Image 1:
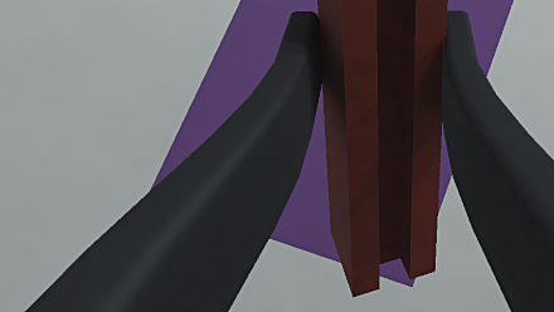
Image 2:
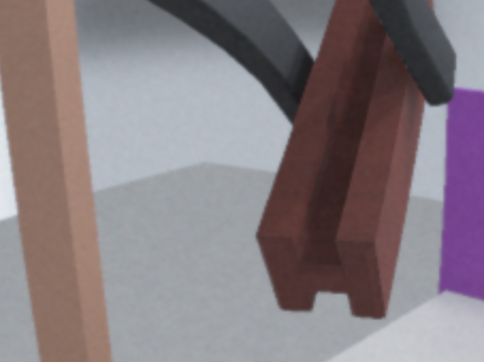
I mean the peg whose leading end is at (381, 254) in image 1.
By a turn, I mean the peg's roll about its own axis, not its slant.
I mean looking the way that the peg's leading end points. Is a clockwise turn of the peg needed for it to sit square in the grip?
yes
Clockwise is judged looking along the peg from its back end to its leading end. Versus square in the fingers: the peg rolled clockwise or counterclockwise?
counterclockwise
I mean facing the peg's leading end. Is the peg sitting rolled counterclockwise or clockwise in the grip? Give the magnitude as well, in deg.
clockwise, 20°
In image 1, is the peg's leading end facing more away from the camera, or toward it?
away
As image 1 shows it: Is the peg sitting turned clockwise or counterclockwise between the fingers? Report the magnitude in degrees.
counterclockwise, 20°
